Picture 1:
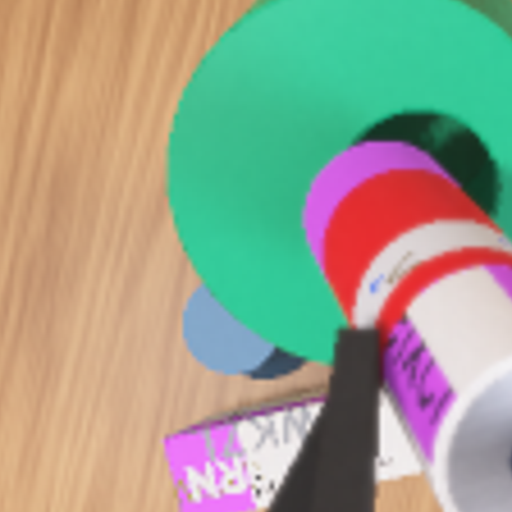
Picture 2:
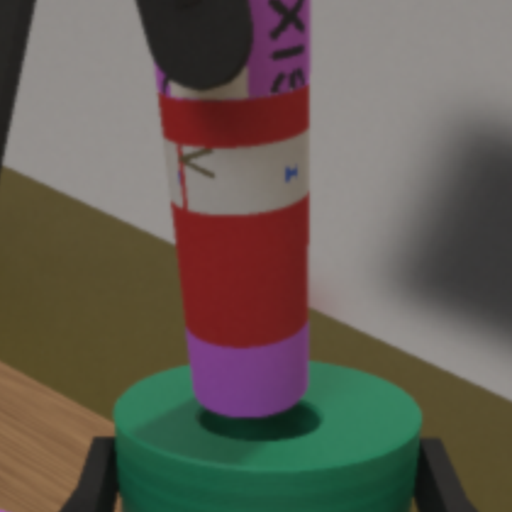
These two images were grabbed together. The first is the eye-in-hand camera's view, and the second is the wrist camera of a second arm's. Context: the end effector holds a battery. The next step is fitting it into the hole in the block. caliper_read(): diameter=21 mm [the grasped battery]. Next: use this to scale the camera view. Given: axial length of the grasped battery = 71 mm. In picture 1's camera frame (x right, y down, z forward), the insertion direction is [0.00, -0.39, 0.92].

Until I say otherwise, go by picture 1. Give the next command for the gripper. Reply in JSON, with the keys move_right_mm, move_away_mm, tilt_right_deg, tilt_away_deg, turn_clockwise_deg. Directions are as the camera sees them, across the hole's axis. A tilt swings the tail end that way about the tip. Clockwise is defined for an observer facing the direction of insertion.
{"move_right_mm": 5.2, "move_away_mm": -3.3, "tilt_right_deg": -15, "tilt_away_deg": 1, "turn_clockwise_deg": 0}
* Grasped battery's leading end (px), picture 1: (379,214)
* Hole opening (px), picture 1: (420,188)
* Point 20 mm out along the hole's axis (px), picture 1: (417,233)
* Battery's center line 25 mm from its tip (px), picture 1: (424,277)
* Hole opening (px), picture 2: (259,415)
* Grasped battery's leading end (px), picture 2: (250,385)
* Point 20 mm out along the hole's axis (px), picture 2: (261,302)
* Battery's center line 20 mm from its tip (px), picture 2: (244,283)
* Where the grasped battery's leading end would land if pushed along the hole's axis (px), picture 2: (250,403)
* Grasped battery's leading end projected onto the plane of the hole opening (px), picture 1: (380,206)
